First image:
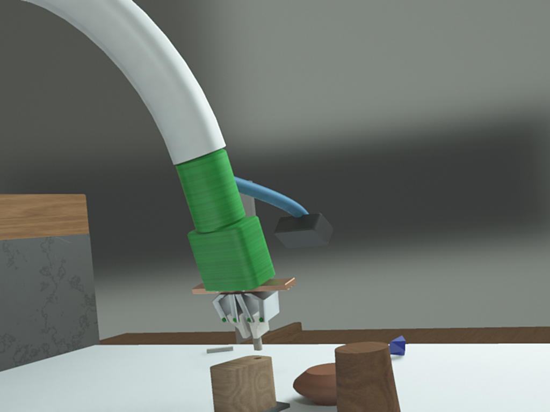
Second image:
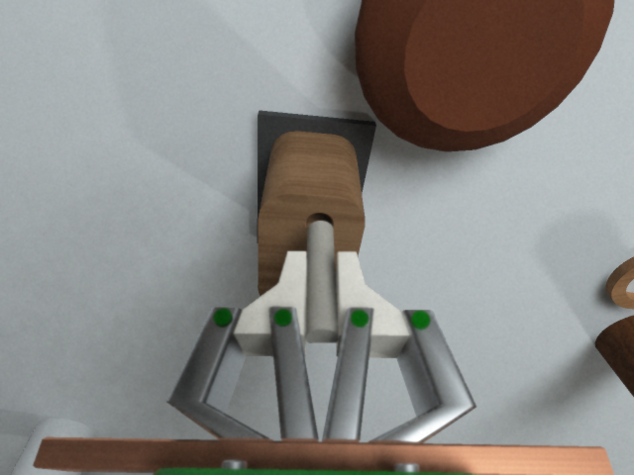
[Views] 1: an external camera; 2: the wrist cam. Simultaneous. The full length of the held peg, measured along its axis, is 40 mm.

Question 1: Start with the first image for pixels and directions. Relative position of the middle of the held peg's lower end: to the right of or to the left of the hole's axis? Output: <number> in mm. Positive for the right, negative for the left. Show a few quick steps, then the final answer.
Tip at (258, 350), hole at (256, 358)
Gap along the axis ≈ 7.5 mm
Pushed straight in, it lands at (259, 357)
Its miss has a component of 2.7 px to the right
Scale that way ≈ 1.02 px/mm
Offset = 2.7 / 1.02 = 2.6 mm
So: 2.6
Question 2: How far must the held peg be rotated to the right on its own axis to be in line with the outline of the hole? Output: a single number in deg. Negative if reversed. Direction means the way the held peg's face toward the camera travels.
-6
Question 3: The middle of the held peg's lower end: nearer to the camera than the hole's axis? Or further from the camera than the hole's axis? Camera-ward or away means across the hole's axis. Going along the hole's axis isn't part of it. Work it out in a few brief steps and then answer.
The first image: tip at (258, 350), hole at (256, 358)
The second image: tip at (320, 230), hole at (319, 224)
Let g be the gap along the axis, d the offset away from the first image's camera, and s the offset to the right in the first image
s ≈ 2.6 mm
In the first image it looks 7.8 mm out along the axis: 0.98 g + 0.19 d = 7.8
In the second image it looks 2.0 mm out along the axis: 0.63 g - 0.57 d - 0.52 s = 2.0
Solving: g = 7.5 mm, d = 2.4 mm
So: Further
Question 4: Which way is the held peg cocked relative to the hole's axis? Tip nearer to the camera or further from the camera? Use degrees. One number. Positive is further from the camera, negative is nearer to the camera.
4
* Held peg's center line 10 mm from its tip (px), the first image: (256, 340)
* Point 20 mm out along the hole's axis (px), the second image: (319, 264)
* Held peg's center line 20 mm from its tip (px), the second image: (321, 277)
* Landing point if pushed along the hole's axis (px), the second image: (320, 216)
